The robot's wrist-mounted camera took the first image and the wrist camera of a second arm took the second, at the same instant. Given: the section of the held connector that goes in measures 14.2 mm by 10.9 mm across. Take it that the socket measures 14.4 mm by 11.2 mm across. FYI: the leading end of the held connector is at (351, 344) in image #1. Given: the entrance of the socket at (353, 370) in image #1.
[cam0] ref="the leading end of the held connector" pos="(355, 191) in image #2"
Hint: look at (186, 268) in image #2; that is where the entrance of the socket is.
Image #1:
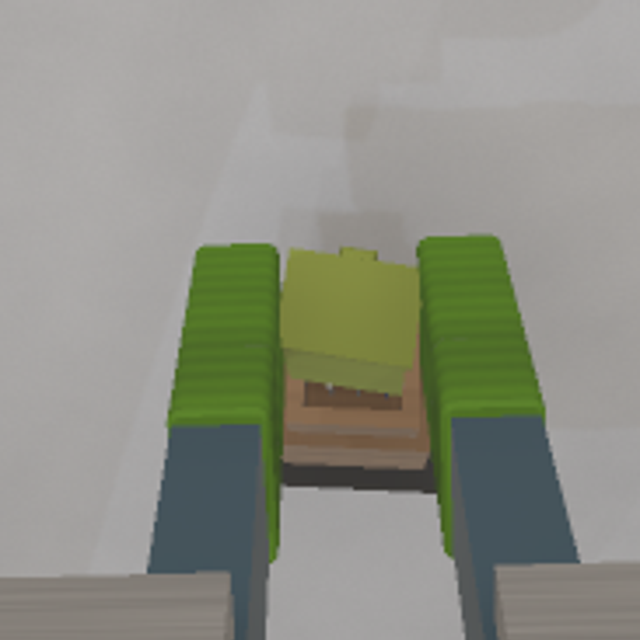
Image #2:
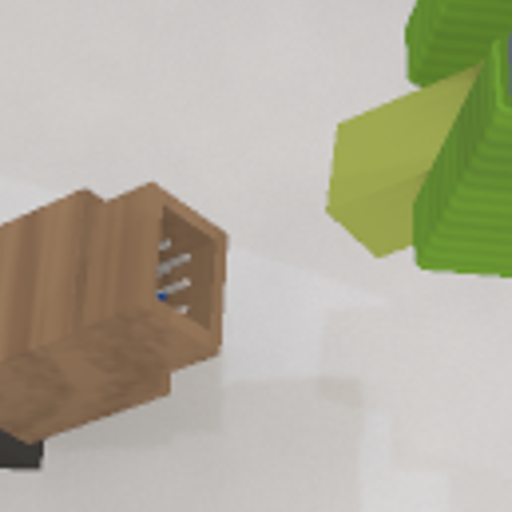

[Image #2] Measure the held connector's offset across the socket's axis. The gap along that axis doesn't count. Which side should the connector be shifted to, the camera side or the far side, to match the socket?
The far side, 1 mm.
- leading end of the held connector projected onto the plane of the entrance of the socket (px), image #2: (178, 262)
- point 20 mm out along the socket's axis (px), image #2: (303, 221)
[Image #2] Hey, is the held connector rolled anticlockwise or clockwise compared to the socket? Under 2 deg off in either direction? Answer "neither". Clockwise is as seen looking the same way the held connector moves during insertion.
clockwise
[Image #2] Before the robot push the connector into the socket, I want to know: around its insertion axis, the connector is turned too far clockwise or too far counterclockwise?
Too far clockwise
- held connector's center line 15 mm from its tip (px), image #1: (350, 322)
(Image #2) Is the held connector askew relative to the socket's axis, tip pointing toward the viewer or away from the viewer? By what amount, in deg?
0 deg
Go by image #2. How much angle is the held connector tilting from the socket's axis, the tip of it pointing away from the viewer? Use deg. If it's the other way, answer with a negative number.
0
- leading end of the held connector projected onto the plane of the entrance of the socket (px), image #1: (353, 380)
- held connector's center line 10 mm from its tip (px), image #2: (421, 165)
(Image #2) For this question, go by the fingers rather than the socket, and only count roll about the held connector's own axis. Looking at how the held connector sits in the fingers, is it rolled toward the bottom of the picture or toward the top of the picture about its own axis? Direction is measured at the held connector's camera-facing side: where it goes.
up
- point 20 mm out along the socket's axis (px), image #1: (353, 345)
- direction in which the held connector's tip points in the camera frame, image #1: [0.06, 0.37, 0.93]
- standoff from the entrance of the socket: 29 mm
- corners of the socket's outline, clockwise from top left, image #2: (162, 204), (216, 241), (210, 331), (155, 296)
